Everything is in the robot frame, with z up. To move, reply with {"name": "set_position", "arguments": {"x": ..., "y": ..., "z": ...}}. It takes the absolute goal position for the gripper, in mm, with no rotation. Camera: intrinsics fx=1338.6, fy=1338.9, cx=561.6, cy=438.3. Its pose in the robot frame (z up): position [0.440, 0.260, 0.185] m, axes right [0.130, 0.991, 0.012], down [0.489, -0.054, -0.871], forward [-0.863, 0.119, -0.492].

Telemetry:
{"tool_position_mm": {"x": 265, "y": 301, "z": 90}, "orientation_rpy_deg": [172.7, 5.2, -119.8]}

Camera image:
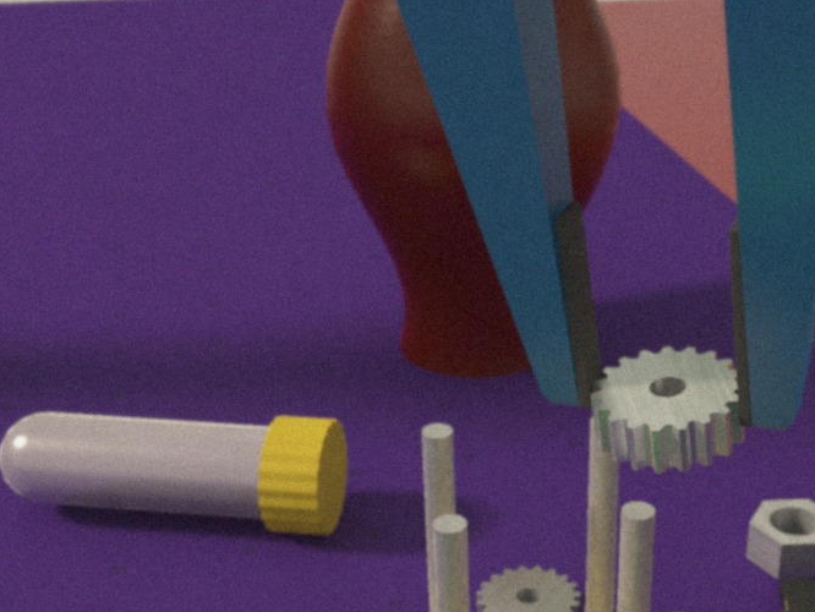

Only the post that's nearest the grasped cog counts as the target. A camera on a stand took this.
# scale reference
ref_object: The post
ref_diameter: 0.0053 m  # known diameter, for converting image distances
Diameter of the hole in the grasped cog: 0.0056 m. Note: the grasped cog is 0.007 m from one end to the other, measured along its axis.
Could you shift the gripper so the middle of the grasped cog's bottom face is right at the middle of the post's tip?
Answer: {"name": "set_position", "arguments": {"x": 265, "y": 296, "z": 76}}
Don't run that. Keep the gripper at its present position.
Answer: {"name": "set_position", "arguments": {"x": 265, "y": 301, "z": 90}}
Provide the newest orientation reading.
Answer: [172.7, 5.2, -119.8]
